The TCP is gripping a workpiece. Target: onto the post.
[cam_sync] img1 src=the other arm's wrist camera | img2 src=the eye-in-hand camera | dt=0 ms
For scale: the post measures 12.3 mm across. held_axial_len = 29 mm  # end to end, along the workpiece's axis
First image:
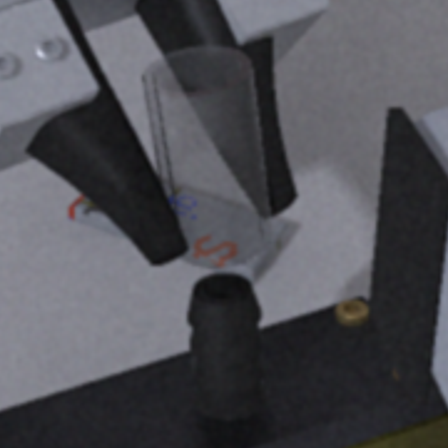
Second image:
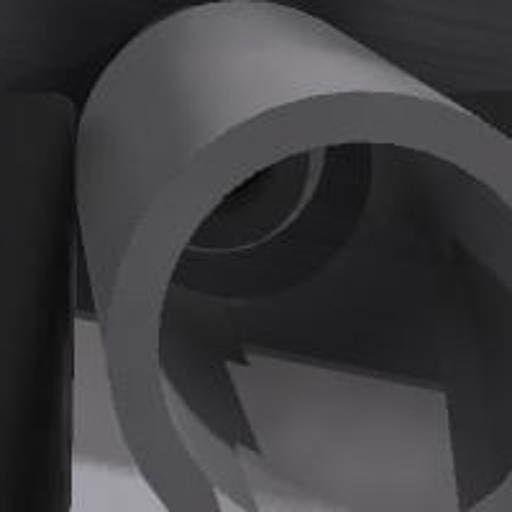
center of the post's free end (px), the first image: (222, 288)
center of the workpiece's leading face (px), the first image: (221, 239)
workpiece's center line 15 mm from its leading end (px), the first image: (209, 156)
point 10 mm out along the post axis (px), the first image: (218, 234)
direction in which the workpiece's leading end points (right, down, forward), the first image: [0.18, 0.85, 0.50]
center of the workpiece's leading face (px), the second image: (239, 166)
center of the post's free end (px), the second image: (218, 160)
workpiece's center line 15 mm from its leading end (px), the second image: (288, 238)
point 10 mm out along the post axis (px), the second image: (227, 199)
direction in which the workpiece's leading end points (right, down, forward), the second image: [-0.04, -0.04, 1.00]
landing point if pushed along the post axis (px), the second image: (229, 130)
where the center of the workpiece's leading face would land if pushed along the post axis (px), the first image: (225, 293)
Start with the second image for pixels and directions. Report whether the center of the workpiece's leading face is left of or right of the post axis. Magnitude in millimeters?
0.6 mm right
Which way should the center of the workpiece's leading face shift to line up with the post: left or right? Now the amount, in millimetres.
0.6 mm left
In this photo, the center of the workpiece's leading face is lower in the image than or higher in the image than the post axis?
higher
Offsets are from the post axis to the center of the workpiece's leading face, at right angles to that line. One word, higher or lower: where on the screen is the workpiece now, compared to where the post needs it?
higher
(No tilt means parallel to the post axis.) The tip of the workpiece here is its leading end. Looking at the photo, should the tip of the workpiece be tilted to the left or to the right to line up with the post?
To the right.
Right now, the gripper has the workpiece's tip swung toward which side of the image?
Left
